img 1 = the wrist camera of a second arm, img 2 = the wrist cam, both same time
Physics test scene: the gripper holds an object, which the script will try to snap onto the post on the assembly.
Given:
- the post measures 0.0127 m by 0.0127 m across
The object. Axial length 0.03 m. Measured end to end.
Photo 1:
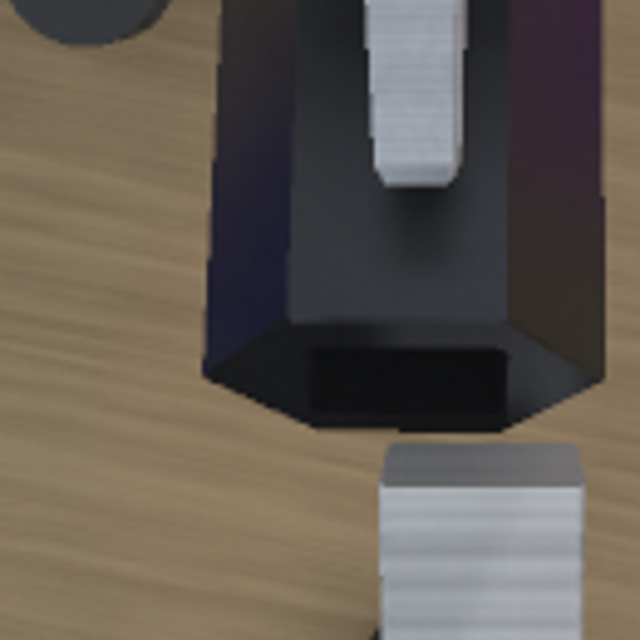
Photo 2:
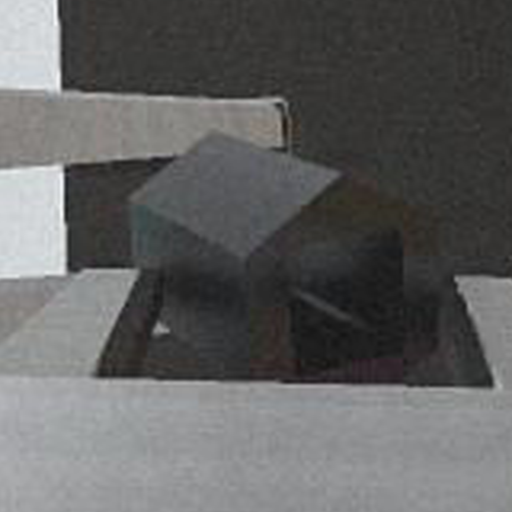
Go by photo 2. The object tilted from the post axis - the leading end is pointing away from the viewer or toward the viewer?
away

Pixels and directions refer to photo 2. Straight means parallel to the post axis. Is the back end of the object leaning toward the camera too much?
Yes

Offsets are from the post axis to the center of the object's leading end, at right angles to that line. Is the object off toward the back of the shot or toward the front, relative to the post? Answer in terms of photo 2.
Toward the front

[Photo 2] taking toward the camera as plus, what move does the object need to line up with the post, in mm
-4.7 mm

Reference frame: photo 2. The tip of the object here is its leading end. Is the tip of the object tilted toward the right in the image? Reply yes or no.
no

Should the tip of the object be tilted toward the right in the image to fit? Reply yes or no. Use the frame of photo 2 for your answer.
yes

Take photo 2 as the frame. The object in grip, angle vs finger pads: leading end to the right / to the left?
left

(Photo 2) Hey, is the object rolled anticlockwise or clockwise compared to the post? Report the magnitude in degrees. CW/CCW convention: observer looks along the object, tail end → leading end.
0°
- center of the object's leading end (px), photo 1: (404, 381)
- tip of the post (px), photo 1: (482, 464)
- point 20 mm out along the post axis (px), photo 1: (482, 149)
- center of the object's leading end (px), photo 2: (217, 235)
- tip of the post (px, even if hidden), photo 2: (226, 262)
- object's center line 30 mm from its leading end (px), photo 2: (347, 300)
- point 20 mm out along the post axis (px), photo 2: (215, 315)
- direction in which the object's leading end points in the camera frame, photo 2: [-0.45, -0.08, 0.89]
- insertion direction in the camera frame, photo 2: [0.04, -0.11, 0.99]
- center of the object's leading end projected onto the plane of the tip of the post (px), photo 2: (220, 223)
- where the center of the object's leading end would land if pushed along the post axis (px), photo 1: (404, 465)
